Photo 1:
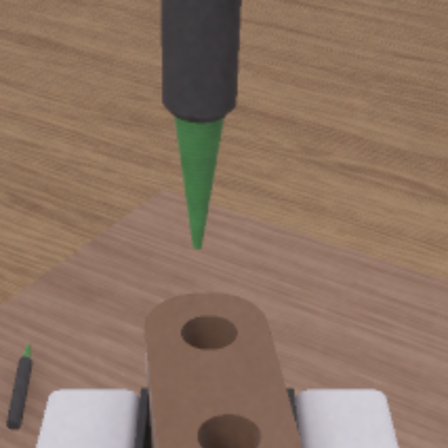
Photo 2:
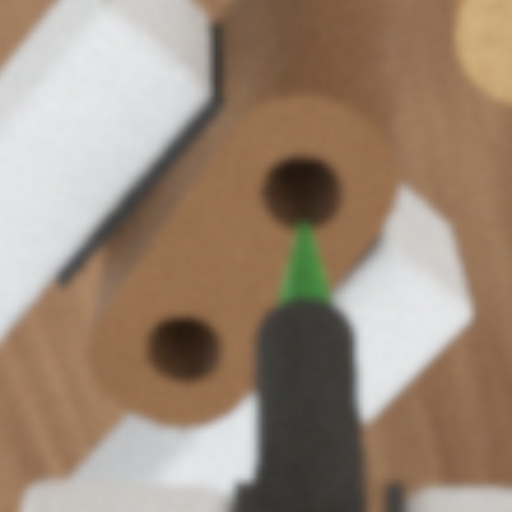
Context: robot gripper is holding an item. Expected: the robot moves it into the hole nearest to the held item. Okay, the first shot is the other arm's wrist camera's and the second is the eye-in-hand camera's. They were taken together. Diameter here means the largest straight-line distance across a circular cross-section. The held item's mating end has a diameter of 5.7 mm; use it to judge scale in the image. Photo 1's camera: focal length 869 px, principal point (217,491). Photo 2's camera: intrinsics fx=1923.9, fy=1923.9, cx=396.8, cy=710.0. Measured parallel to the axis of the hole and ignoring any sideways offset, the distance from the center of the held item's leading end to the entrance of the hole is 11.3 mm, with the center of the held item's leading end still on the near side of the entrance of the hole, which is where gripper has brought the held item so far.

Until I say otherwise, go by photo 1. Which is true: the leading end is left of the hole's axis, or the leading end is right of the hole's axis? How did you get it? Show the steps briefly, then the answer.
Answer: Leading end at (197,246), hole at (209,332)
Gap along the axis ≈ 11.3 mm
Pushed straight in, it lands at (197,323)
Its miss has a component of 11.4 px left
Scale that way ≈ 7.61 px/mm
Offset = 11.4 / 7.61 = 1.5 mm
Answer: left

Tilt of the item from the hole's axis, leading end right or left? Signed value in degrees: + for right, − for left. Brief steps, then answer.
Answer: Leading end at (197,246)
20 mm back along its center line: (199,78)
If it were straight, that would be at (196,78)
The difference has a component of 3.7 px right
At about 9.44 px/mm, that's 3.7 / 9.44 = 0.4 mm
Its back end leans asin(0.4 / 20) = 1° that way, so its leading end points left
Answer: -1

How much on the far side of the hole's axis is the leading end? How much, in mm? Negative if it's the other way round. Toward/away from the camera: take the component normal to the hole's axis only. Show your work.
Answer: Photo 1: leading end at (197,246), hole at (209,332)
Photo 2: leading end at (304,229), hole at (302,193)
Let g be the gap along the axis, d the offset away from photo 1's camera, and s the offset to the right in photo 1
s ≈ -1.5 mm
In photo 1 it looks 10.3 mm out along the axis: 0.8 g + 0.59 d = 10.3
In photo 2 it looks 2.9 mm out along the axis: 0.46 g - 0.68 d + 0.58 s = 2.9
Solving: g = 11.3 mm, d = 2.1 mm
Answer: 2.1
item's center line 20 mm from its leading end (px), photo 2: (306,359)
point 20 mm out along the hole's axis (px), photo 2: (301,309)
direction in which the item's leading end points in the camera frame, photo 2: [-0.05, -0.68, 0.73]
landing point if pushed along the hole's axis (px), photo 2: (304,167)

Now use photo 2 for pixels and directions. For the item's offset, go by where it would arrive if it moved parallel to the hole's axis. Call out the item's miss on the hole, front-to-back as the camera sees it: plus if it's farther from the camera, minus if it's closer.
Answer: -2.5 mm

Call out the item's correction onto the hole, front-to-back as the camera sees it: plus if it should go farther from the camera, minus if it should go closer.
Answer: +2.5 mm
